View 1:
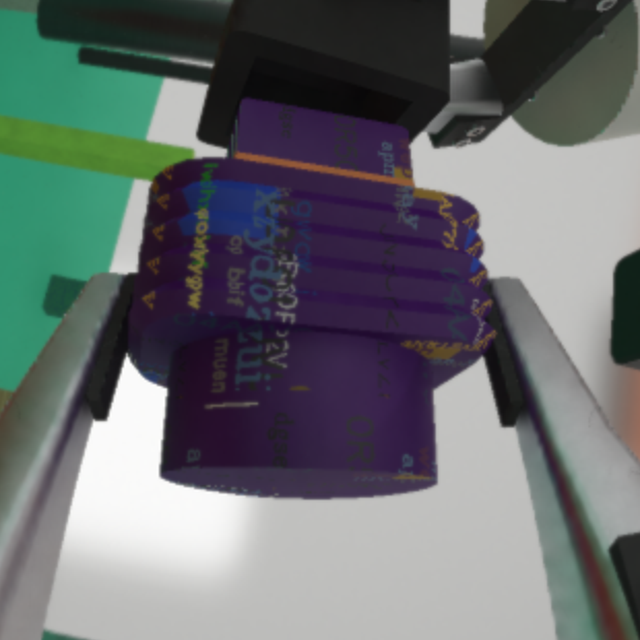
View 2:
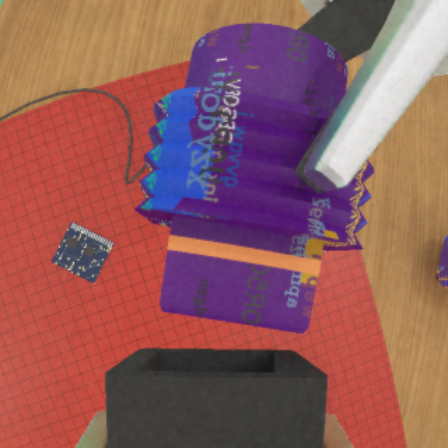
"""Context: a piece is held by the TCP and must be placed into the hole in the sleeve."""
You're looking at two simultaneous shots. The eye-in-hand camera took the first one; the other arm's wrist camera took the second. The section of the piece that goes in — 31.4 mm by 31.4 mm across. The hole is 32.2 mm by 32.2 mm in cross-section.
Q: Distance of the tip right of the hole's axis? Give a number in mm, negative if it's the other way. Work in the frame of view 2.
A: +2.8

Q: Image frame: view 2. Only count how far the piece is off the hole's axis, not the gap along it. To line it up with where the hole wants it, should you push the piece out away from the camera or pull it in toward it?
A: Pull in

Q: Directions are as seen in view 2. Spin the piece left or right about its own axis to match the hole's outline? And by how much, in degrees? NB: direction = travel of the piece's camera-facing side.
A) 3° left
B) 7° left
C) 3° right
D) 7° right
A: A

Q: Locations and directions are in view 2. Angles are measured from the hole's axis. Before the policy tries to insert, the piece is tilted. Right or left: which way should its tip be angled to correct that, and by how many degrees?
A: Right, 9 degrees

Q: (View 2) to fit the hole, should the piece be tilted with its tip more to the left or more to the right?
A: right

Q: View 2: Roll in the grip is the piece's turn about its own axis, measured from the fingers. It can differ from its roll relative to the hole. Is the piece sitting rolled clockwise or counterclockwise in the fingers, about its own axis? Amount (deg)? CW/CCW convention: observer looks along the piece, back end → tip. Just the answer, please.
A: clockwise, 15°

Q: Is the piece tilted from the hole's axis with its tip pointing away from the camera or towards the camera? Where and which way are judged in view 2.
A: away

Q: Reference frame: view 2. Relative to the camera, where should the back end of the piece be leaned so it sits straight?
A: Away from the camera
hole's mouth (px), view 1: (311, 119)
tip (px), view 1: (305, 158)
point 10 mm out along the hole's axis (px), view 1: (305, 160)
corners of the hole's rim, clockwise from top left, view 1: (256, 55), (413, 101), (355, 169), (224, 135)
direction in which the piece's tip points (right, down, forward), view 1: [0.02, -0.81, 0.58]
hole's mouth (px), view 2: (216, 360)
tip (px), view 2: (229, 313)
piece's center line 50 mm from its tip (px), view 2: (261, 113)
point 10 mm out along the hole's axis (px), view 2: (217, 318)
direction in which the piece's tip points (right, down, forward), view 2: [-0.16, 0.97, 0.17]
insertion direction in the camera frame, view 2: [-0.01, 1.00, 0.09]
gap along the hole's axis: 11.2 mm
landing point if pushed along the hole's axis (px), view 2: (228, 359)
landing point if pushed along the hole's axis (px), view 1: (311, 111)

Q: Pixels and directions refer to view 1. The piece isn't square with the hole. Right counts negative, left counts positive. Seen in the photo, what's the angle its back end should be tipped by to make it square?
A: 6°
